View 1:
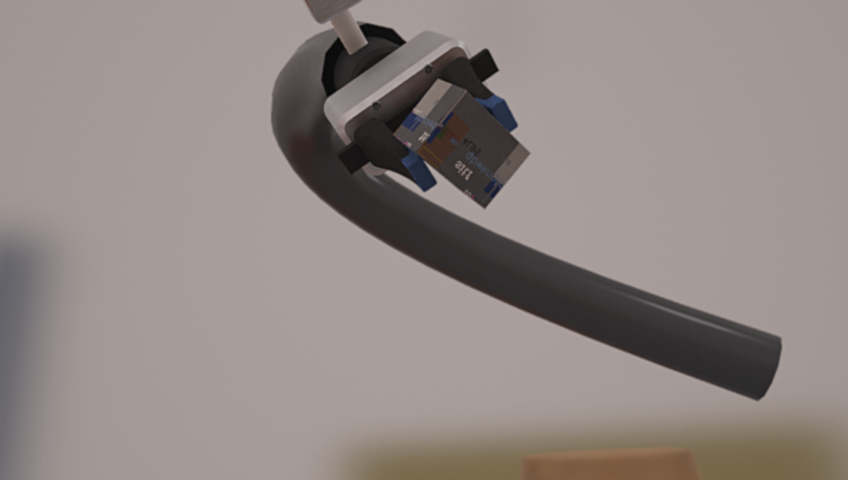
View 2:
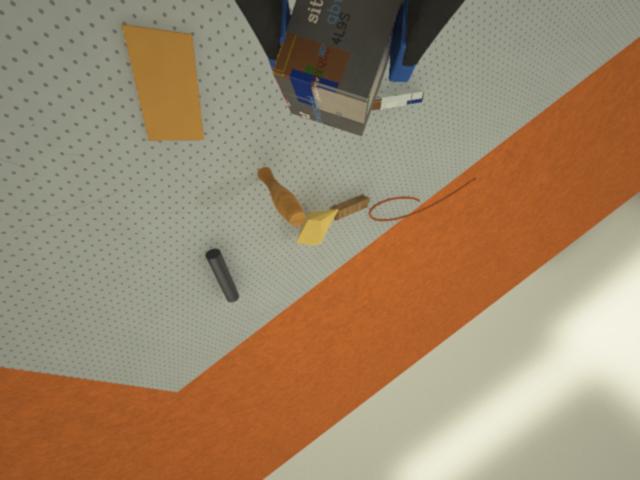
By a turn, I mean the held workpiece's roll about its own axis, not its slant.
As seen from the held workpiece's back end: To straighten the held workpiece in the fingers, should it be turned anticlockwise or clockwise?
Anticlockwise
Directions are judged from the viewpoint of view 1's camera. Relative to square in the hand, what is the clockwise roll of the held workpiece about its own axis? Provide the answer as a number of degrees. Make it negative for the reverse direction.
-16
